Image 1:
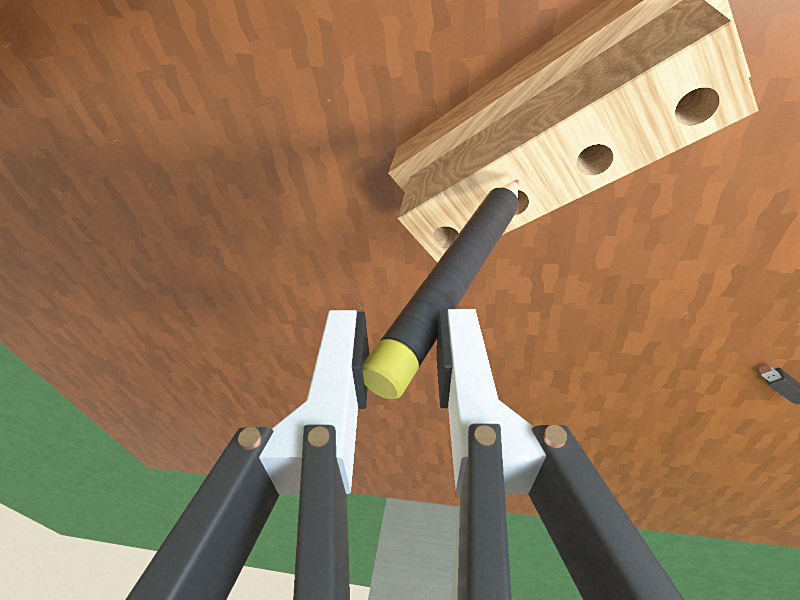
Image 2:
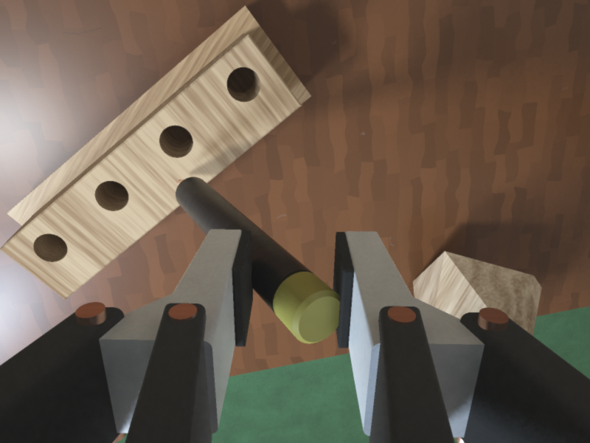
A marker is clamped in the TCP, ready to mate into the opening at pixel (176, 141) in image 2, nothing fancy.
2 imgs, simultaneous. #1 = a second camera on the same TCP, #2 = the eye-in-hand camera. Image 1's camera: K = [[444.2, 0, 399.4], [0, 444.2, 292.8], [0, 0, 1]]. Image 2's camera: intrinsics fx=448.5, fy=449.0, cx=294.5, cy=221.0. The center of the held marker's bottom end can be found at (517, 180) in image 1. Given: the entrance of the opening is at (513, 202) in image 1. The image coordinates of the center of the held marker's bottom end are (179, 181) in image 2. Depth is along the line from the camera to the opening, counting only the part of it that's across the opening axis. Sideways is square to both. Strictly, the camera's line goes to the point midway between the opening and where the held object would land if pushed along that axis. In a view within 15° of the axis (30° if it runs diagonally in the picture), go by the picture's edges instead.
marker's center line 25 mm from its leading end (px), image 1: (496, 211)
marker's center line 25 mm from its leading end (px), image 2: (198, 198)
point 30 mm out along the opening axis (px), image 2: (169, 160)
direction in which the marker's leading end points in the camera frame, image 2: [-0.48, -0.34, 0.81]
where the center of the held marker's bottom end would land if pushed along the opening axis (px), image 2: (181, 176)
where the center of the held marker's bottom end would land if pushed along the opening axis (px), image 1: (517, 172)

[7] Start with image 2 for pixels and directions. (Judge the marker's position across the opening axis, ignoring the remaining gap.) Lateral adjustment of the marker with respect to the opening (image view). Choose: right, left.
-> Left

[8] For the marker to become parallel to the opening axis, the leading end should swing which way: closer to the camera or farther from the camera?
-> closer

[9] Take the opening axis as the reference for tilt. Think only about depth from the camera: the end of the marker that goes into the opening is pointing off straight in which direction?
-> Away from the camera

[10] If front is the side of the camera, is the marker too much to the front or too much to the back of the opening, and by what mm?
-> Too much to the back, 14.1 mm.

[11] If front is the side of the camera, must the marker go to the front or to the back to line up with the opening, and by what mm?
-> To the front, 14.1 mm.

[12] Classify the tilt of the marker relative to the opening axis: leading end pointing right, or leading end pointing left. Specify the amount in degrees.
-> 18.0° left
